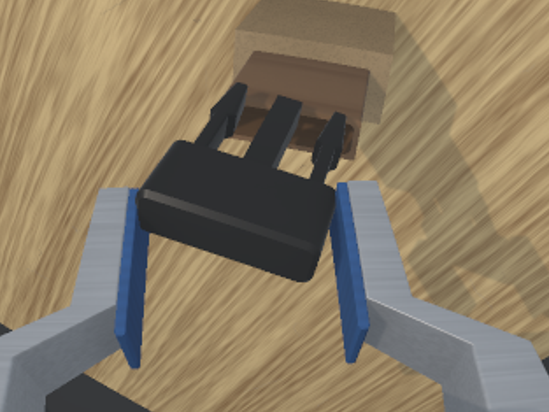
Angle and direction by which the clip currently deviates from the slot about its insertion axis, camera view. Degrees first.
7° clockwise

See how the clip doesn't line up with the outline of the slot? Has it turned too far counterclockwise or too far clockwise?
clockwise

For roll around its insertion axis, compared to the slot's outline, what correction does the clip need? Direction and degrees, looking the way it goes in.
Counterclockwise 7°

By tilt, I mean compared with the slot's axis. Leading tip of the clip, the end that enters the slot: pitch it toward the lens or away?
Away

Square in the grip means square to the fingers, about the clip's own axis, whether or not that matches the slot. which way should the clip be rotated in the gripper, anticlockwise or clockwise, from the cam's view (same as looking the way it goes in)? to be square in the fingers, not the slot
anticlockwise

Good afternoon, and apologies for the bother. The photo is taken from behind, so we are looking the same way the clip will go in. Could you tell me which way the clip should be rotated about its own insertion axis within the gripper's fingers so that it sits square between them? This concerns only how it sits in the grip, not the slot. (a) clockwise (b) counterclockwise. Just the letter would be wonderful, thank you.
b

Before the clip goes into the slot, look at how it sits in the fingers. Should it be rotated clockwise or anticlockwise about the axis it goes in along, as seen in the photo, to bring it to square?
It should be rotated anticlockwise.

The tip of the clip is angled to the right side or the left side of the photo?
It is angled to the right side.

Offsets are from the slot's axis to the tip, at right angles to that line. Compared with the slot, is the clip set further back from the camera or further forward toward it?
Further forward

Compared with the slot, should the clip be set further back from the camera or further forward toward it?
Further back

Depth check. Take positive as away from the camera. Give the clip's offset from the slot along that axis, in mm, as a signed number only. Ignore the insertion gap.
-5
